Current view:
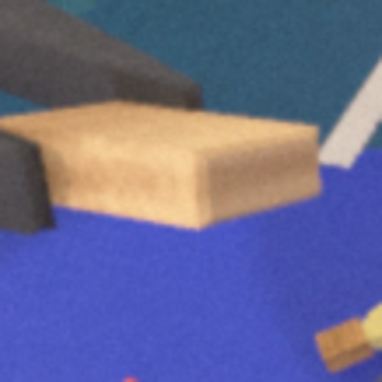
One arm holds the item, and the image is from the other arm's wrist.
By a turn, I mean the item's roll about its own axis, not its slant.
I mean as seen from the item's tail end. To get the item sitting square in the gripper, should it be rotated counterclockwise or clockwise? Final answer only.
clockwise

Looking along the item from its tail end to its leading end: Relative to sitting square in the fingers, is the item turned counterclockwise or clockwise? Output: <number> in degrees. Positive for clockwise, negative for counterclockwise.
-11

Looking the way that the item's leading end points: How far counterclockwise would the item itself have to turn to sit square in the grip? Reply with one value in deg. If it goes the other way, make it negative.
-11

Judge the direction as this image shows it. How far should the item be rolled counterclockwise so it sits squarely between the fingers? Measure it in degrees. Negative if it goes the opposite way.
+11
